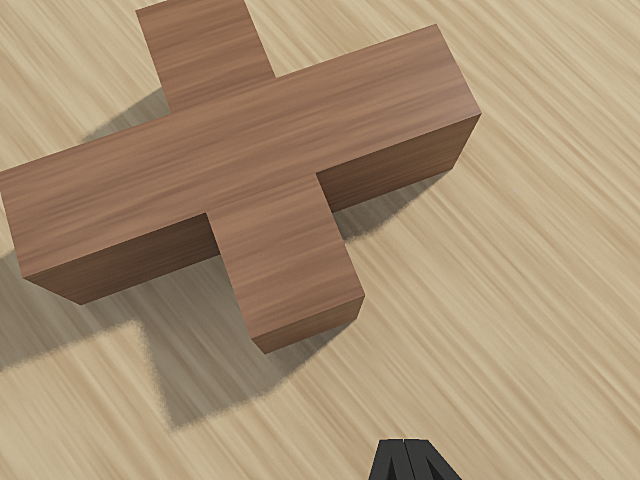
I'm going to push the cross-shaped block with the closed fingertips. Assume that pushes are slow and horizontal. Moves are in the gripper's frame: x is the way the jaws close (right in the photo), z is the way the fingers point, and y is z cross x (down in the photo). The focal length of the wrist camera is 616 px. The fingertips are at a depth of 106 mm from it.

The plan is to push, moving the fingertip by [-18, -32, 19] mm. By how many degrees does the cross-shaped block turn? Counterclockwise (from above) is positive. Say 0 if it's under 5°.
0
